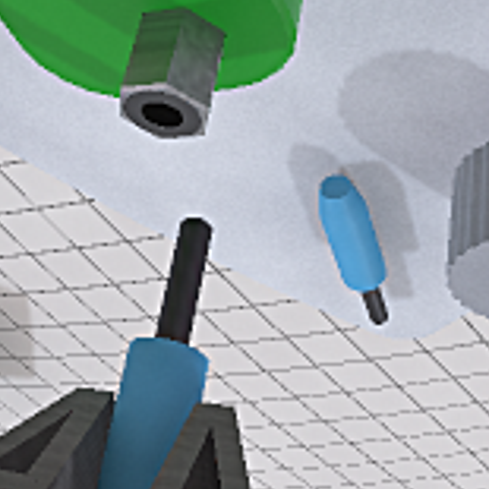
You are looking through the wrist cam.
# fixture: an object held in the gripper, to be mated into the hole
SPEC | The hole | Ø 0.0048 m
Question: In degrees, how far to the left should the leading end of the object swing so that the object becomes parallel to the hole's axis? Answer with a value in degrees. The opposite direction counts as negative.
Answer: 1.2
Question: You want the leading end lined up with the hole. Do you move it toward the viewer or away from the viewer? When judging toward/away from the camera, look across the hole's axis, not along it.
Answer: Toward
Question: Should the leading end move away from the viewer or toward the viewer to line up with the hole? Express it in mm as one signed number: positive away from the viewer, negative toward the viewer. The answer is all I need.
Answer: -18.7
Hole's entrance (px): x=162, y=114
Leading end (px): x=197, y=222
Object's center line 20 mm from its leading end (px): x=165, y=369
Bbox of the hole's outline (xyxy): [141, 101, 183, 127]
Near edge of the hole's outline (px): x=164, y=103
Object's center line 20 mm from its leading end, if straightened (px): x=169, y=370
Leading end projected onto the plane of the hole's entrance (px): x=200, y=207
